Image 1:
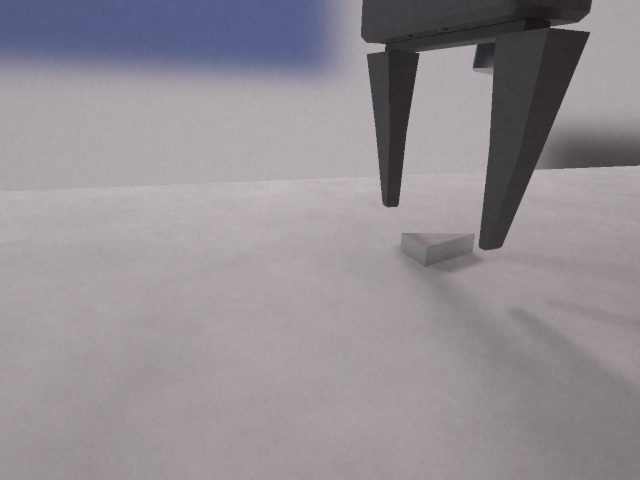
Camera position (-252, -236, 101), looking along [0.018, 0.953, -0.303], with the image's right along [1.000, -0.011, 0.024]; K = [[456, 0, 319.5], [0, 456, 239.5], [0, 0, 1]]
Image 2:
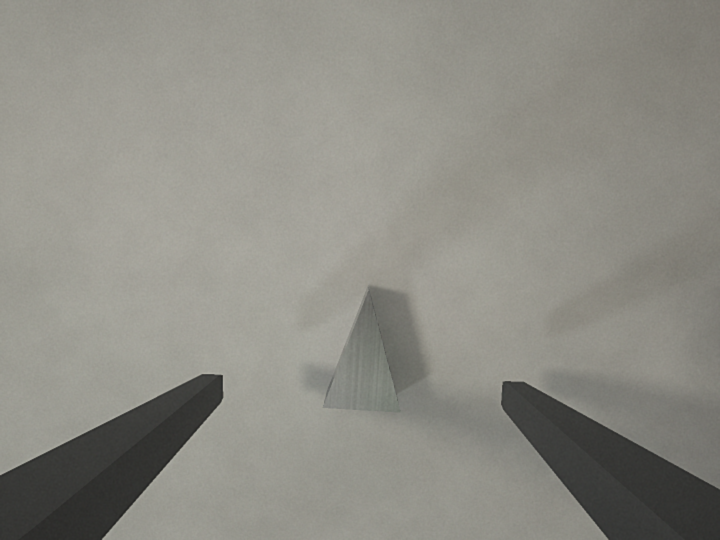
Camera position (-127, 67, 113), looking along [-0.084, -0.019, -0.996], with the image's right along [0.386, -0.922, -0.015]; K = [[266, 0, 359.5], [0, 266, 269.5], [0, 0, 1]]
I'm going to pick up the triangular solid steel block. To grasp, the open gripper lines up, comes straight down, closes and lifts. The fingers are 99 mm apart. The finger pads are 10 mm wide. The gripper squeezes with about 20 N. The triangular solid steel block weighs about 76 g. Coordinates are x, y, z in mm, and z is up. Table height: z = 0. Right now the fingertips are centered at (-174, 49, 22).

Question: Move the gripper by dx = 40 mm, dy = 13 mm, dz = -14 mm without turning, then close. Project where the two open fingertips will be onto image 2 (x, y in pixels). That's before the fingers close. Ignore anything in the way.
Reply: (245, 265) and (496, 269)

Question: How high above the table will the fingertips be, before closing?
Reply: 8 mm

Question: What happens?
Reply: The fingers miss it, and close on air.

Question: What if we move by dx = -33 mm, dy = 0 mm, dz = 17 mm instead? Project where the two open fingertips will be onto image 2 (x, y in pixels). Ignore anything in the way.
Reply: (156, 511) and (482, 521)

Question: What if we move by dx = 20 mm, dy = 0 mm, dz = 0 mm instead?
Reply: (243, 336) and (525, 342)
